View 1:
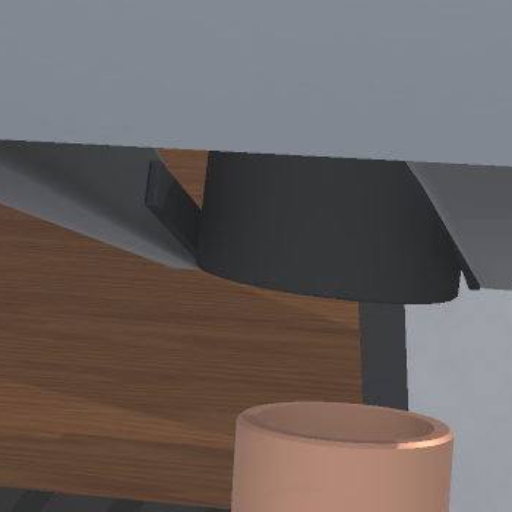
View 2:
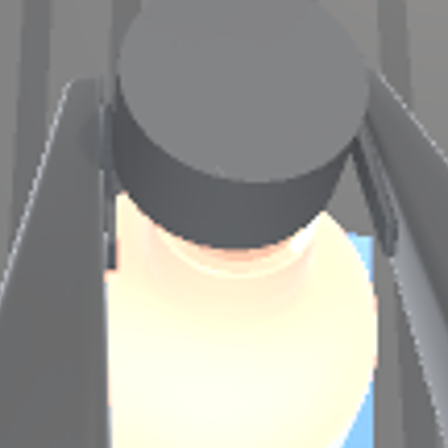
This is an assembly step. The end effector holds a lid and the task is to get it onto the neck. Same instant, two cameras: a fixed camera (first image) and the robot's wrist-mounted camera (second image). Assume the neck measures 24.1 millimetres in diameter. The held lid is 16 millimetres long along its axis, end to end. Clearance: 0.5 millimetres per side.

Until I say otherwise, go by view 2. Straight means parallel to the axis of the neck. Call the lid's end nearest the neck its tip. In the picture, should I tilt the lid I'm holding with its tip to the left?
No
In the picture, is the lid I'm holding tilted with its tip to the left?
Yes
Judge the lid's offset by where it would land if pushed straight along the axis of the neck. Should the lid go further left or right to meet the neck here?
right
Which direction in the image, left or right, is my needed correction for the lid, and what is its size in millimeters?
Right, 2.3 mm
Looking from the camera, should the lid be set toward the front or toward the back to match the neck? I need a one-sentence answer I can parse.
It should be set toward the back.
